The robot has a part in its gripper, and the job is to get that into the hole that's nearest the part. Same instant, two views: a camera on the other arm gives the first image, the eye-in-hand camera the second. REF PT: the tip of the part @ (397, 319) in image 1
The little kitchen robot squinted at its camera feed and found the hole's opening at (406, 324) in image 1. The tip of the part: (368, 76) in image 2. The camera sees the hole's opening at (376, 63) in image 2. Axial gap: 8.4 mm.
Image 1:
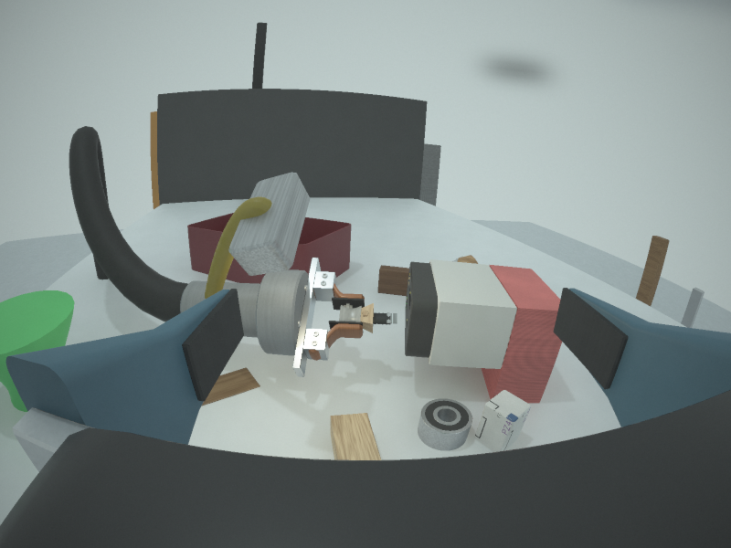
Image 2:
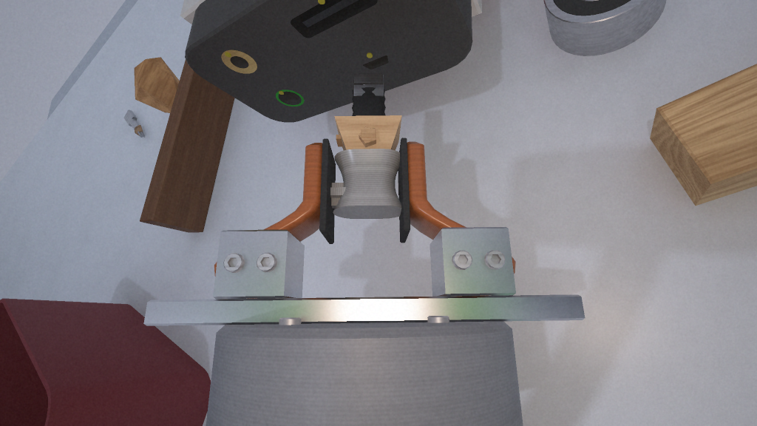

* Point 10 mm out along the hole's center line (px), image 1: (394, 323)
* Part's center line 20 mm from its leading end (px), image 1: (372, 318)
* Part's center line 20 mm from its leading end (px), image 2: (368, 131)
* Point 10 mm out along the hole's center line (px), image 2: (375, 88)
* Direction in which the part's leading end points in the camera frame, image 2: [-0.01, -0.96, 0.28]
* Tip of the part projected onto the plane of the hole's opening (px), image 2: (370, 55)
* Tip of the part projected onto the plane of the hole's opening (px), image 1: (407, 320)

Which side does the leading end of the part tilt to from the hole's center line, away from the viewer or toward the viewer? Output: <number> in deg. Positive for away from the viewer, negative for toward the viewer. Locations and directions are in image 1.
1

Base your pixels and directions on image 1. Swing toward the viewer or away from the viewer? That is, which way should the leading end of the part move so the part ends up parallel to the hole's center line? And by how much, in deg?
Toward, 1°

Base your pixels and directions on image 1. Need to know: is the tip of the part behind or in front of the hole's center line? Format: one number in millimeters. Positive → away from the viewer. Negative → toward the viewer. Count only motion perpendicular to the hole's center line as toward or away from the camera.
-2

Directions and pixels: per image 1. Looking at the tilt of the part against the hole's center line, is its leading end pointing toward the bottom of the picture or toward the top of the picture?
Up

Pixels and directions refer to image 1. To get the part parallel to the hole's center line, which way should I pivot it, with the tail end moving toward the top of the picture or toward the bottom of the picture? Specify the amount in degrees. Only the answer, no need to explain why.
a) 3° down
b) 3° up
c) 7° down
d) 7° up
b

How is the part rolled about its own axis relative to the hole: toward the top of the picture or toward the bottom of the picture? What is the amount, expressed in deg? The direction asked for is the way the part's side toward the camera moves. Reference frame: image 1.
Down, 32°

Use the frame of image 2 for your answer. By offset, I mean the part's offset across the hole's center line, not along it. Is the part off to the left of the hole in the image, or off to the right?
It's off to the left.

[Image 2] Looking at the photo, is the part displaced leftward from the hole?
Yes
